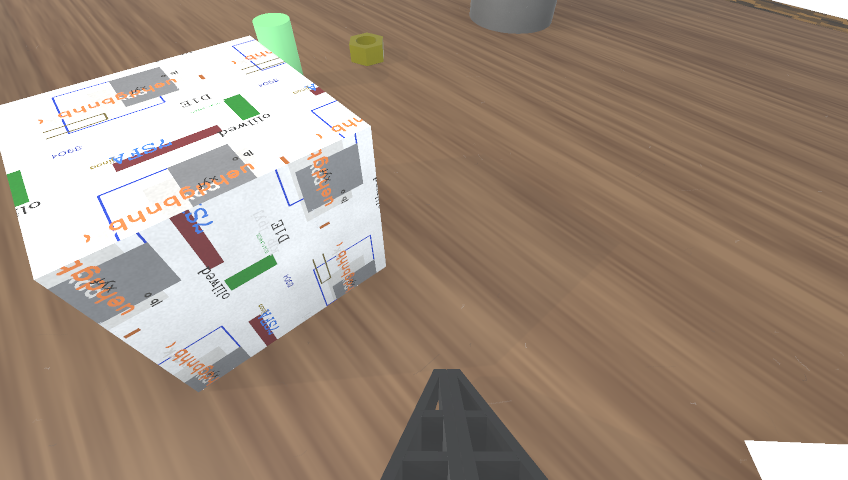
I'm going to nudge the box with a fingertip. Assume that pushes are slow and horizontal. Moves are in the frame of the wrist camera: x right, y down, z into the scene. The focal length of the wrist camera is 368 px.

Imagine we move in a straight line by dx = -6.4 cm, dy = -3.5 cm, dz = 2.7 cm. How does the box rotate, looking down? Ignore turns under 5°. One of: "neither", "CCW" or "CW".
neither

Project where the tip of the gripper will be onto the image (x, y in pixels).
(290, 273)
